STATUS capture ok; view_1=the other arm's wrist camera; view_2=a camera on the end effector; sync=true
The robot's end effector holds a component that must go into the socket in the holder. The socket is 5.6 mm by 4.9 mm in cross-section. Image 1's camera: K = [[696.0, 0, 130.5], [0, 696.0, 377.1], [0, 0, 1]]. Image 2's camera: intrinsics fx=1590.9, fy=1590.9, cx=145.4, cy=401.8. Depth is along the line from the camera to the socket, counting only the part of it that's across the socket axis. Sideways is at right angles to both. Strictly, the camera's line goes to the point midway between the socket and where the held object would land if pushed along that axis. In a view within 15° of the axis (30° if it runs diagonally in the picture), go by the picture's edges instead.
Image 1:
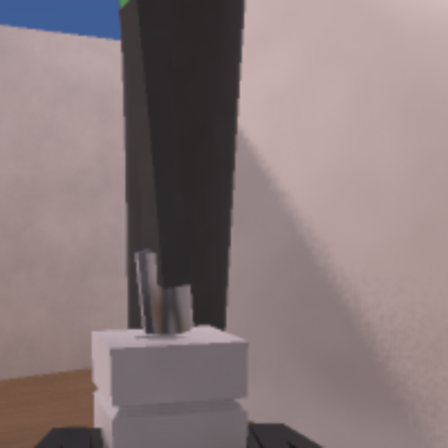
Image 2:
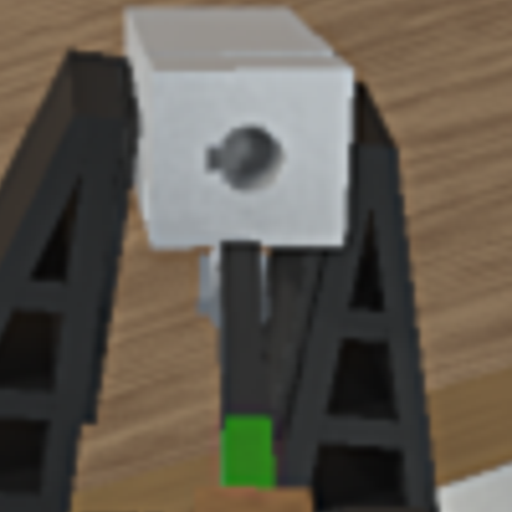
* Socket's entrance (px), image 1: (164, 336)
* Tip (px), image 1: (172, 329)
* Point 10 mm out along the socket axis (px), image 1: (163, 244)
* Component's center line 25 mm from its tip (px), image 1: (147, 56)
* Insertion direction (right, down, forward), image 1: [0.02, 0.98, 0.20]
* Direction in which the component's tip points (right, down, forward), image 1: [0.10, 0.94, 0.33]
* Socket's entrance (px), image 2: (250, 160)
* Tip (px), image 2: (237, 262)
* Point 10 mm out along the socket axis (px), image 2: (271, 194)
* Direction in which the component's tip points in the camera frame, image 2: [0.03, -0.48, 0.88]
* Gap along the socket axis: 1.7 mm
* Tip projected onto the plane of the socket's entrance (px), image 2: (234, 255)
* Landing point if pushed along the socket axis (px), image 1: (172, 346)

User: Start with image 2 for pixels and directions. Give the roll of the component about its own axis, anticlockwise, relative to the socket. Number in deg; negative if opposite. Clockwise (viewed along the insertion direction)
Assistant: 0

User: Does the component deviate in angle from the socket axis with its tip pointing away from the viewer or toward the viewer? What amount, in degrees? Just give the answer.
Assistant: Toward, 3°

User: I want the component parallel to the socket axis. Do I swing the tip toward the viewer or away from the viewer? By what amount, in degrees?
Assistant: Away, 3°

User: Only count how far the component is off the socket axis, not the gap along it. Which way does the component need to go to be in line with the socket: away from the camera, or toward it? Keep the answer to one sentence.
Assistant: It needs to go toward the camera.

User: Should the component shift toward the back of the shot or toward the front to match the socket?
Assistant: Toward the front
